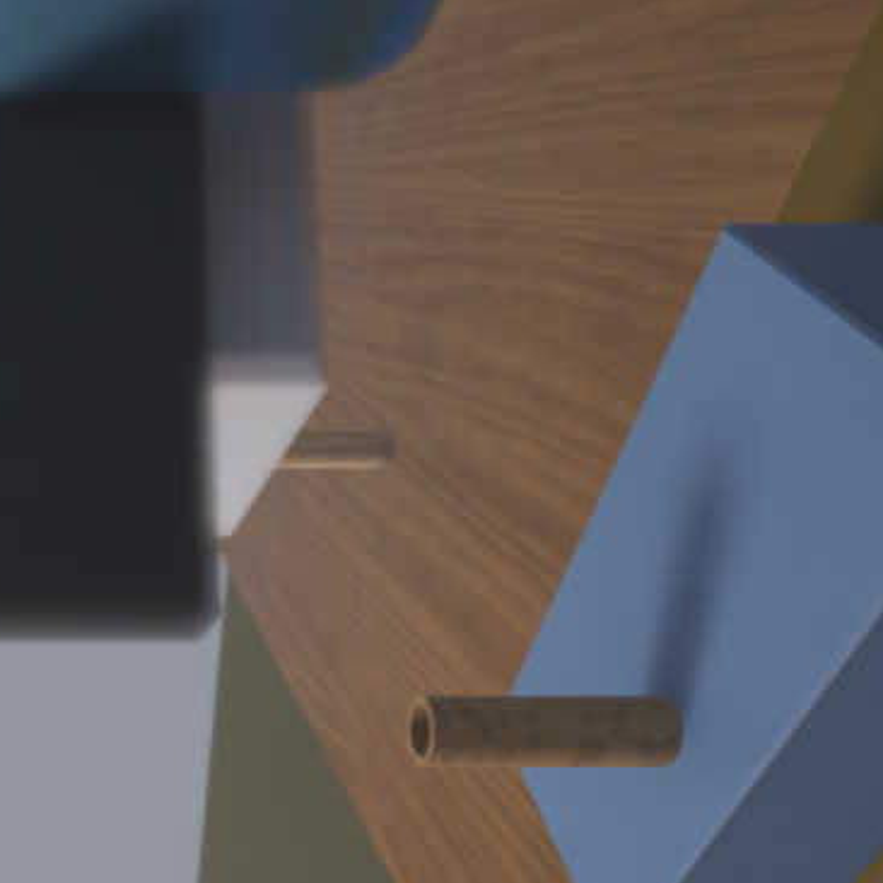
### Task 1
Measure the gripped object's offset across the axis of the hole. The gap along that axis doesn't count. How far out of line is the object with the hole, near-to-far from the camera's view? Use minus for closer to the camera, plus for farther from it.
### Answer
+9 mm
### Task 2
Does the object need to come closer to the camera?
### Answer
Yes.
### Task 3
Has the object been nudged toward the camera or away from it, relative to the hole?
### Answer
Away from it
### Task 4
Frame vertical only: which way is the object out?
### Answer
Toward the top
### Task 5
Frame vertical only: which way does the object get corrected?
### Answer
Toward the bottom
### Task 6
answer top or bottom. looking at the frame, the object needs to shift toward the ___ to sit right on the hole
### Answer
bottom
